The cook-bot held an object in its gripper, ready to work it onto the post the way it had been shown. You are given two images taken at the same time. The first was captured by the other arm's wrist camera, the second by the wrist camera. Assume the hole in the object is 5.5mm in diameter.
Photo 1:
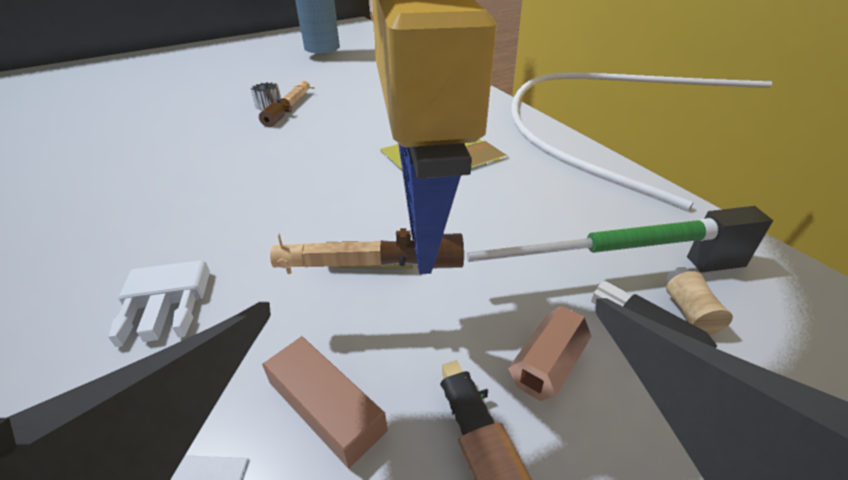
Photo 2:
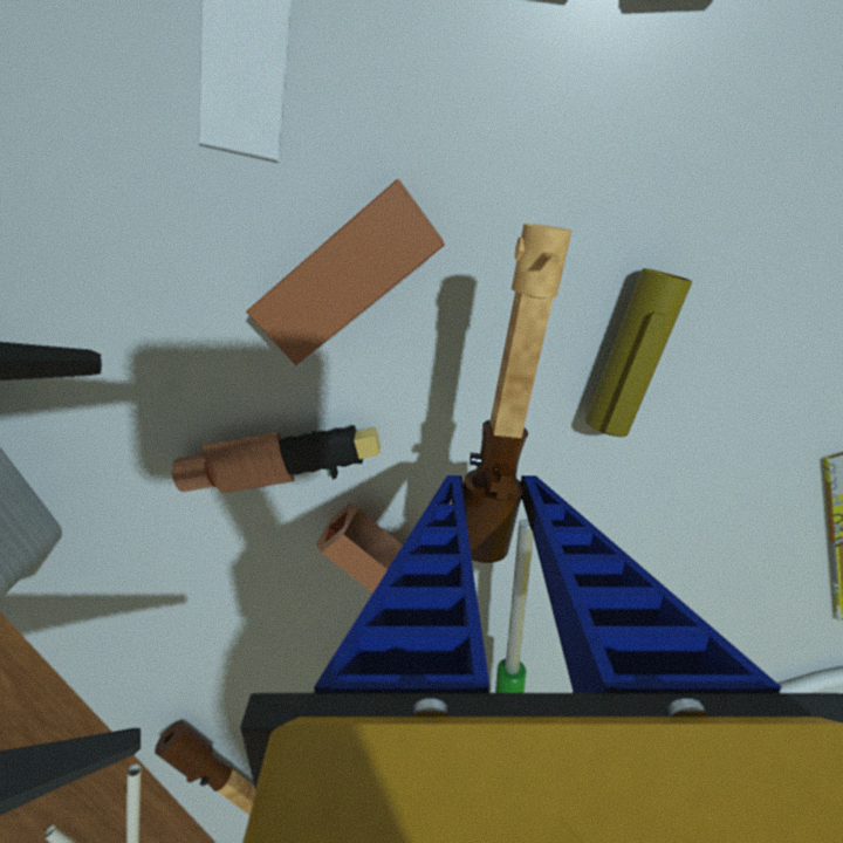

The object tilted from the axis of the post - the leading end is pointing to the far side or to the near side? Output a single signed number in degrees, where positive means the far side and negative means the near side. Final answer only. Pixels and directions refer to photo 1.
-5

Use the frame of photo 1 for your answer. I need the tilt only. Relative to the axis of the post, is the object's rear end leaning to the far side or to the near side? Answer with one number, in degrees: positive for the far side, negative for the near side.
+5

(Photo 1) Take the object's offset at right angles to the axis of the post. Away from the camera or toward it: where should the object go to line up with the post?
Away from it

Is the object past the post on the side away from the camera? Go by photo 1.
No

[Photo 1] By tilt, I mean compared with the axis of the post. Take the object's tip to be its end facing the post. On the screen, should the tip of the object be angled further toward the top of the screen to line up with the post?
Yes
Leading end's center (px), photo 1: (462, 250)
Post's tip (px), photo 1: (467, 257)
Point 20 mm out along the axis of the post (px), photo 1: (427, 262)
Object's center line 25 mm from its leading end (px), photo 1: (405, 252)
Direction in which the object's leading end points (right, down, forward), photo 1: [1.00, -0.03, 0.02]
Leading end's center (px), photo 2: (480, 544)
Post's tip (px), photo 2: (527, 522)
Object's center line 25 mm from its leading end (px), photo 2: (497, 465)
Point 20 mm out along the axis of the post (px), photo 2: (532, 466)
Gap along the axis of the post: 6.8 mm
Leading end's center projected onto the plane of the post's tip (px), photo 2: (479, 564)
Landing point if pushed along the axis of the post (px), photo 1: (477, 248)
